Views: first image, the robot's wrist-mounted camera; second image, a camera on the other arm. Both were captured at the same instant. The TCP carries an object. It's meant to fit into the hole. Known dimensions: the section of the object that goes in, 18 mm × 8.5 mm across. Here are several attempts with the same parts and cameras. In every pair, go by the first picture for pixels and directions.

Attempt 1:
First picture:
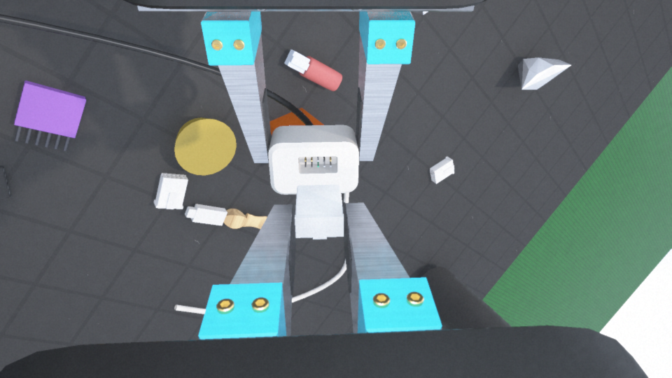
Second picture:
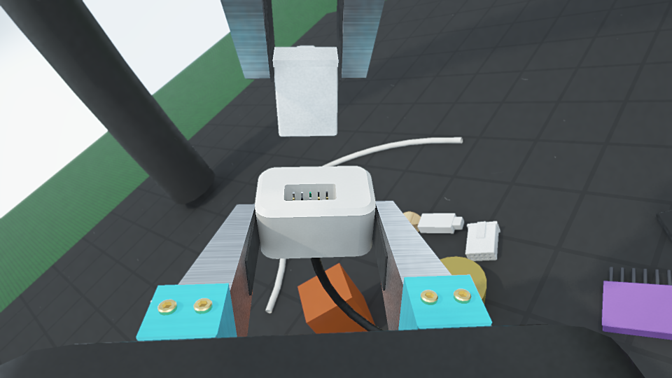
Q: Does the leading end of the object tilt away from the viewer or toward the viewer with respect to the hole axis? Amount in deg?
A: 0°
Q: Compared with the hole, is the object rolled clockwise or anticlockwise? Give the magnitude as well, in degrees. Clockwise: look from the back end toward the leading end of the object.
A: 0°
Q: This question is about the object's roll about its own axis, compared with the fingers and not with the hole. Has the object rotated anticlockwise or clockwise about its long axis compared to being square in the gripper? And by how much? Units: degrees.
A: 0°
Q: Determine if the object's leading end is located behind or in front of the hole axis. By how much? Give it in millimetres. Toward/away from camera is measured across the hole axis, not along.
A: 0.0 mm
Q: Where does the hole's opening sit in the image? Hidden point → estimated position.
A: [318, 165]
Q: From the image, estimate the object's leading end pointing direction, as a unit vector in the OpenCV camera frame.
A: [-0.06, -0.50, 0.86]

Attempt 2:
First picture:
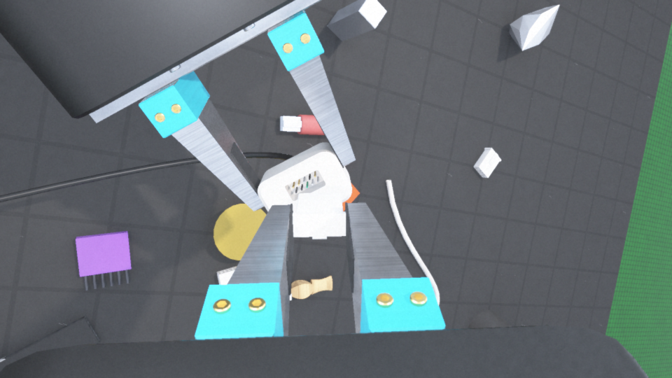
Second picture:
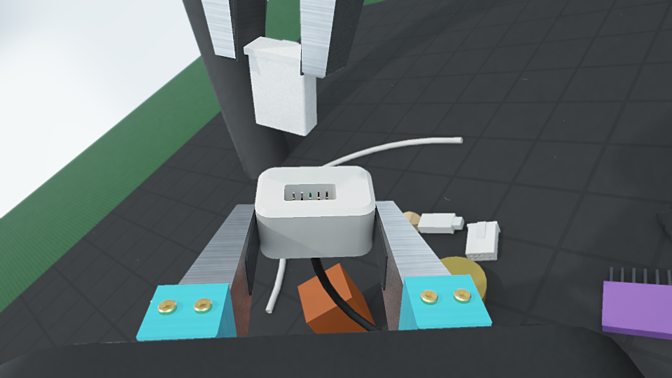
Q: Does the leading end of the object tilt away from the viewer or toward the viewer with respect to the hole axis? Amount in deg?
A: 0°
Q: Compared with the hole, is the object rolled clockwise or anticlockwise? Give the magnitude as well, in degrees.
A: Clockwise, 27°
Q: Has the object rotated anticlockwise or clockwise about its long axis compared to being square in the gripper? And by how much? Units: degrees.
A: 0°
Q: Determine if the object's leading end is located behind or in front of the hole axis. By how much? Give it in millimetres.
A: In front, 1.8 mm
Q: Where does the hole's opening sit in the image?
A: [305, 185]
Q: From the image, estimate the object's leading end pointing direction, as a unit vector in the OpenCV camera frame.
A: [-0.05, -0.32, 0.95]

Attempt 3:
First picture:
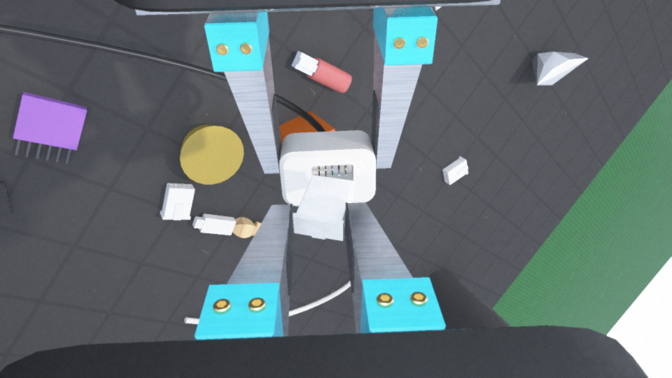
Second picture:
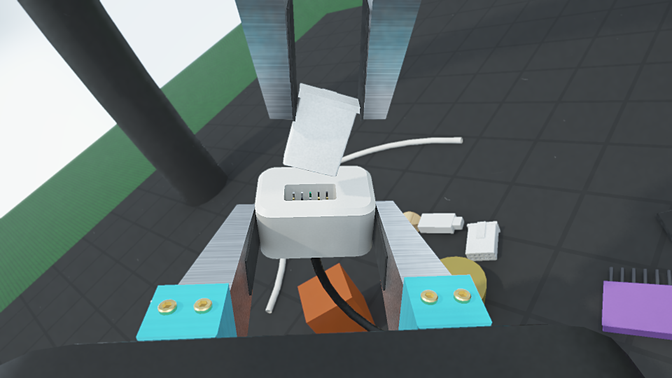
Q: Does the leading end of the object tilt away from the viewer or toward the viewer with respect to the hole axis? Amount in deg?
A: Toward, 12°
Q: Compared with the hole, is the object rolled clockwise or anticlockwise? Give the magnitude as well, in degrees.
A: Clockwise, 2°
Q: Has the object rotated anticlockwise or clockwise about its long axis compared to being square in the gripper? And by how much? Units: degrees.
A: Anticlockwise, 2°
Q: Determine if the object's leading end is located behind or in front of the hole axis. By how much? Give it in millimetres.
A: In front, 1.7 mm
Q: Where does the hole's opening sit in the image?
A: [332, 174]
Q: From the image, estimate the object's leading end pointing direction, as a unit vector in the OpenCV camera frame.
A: [0.22, -0.66, 0.72]

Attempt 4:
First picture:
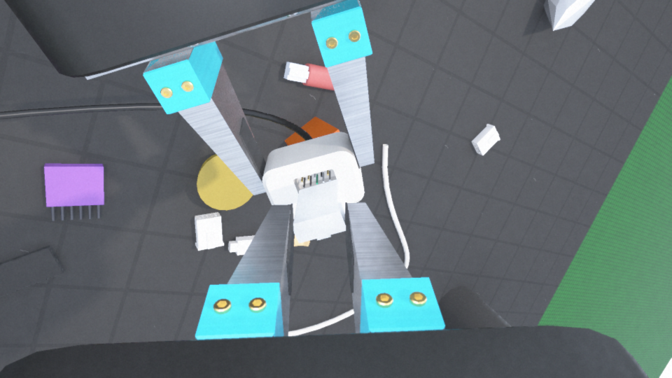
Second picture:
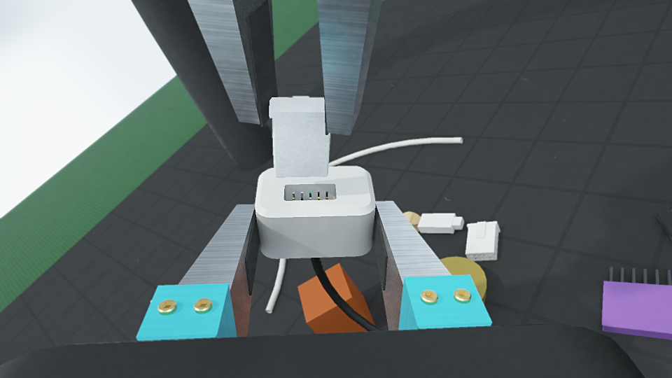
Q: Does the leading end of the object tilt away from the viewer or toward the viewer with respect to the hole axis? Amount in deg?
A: Toward, 1°
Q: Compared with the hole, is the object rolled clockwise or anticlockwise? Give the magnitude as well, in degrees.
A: Anticlockwise, 3°
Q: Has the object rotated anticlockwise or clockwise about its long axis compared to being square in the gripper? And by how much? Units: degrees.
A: Anticlockwise, 19°
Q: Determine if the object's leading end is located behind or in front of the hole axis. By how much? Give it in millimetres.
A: In front, 0.9 mm
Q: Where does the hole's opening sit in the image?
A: [315, 182]
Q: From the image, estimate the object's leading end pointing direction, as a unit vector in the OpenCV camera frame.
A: [0.01, -0.52, 0.85]
